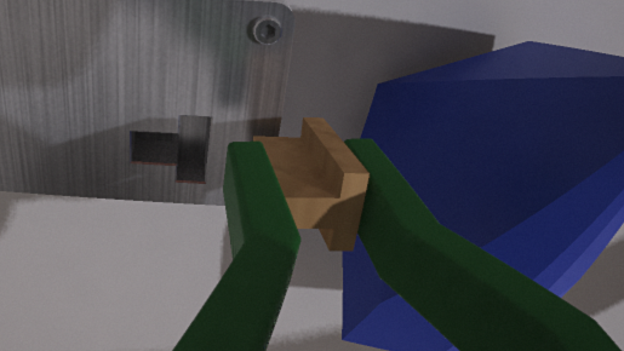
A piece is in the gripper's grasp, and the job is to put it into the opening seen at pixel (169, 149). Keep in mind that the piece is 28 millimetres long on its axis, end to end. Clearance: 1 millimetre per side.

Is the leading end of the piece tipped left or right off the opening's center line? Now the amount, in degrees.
4° left
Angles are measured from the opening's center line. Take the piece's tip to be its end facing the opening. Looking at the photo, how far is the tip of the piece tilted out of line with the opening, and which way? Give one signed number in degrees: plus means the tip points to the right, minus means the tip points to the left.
-4°
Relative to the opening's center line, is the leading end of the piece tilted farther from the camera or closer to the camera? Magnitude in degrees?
11° farther
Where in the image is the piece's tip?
(286, 149)
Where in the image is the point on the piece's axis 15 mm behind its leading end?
(302, 179)
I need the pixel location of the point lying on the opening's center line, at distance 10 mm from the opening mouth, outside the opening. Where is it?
(168, 176)
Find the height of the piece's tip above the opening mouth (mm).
3
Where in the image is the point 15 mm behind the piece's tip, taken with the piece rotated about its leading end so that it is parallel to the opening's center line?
(296, 192)
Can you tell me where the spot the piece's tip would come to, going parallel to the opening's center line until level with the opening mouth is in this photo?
(284, 142)
